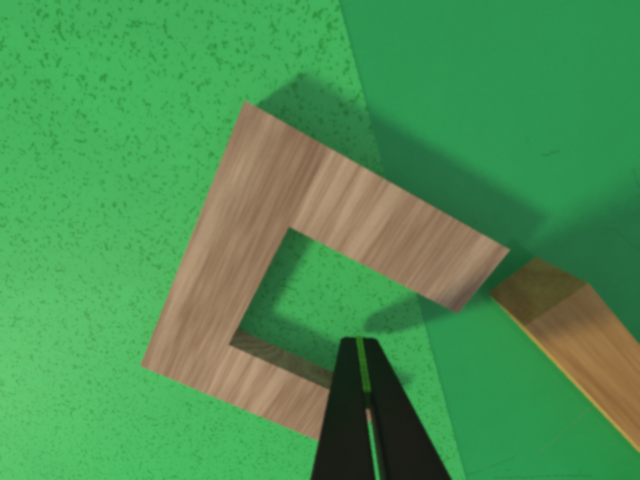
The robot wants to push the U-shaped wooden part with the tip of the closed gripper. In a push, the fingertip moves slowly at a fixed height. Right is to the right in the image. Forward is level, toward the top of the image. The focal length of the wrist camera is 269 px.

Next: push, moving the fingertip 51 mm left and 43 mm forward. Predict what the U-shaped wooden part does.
It slides along with almost no turn.
